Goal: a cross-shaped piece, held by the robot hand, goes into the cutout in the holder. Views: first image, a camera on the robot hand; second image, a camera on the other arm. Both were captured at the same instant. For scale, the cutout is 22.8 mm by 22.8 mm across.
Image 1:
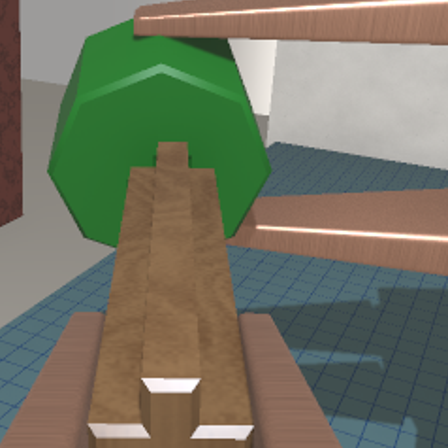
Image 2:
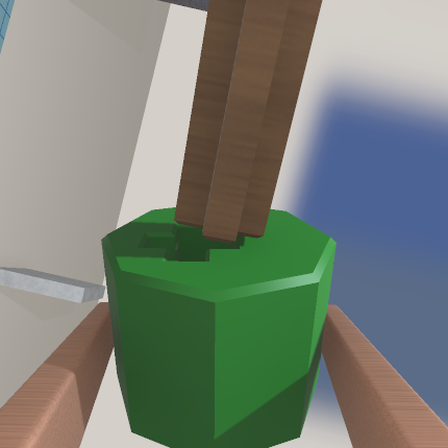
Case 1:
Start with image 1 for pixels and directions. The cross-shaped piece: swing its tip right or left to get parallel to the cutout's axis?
left

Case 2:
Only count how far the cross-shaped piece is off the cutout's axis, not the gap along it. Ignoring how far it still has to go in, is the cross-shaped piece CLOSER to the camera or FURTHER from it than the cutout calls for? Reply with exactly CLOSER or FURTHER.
CLOSER

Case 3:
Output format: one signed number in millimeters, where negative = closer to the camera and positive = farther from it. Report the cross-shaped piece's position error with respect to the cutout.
-7.0

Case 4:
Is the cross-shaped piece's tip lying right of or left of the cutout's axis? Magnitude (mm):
right, 0.6 mm

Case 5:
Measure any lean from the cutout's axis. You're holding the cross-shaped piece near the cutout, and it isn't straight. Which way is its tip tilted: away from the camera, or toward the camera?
away
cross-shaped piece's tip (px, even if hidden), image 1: x=172, y=179
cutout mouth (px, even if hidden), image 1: x=171, y=195
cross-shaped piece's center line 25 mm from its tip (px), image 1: x=172, y=215
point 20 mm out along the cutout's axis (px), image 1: x=174, y=237
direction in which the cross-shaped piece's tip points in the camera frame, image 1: [0.02, -0.38, 0.93]
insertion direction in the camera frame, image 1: [-0.03, -0.54, 0.84]
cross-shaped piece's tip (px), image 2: x=217, y=227
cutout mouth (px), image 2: x=189, y=240
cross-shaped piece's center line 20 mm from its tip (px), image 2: x=234, y=146
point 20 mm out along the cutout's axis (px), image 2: x=188, y=160
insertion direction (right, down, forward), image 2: [0.00, 0.91, 0.41]
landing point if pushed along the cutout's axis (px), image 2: x=217, y=240
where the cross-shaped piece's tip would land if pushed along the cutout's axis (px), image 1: x=171, y=173

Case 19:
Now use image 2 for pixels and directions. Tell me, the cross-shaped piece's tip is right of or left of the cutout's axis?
right

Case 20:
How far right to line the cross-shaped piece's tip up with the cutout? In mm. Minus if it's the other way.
-7.0
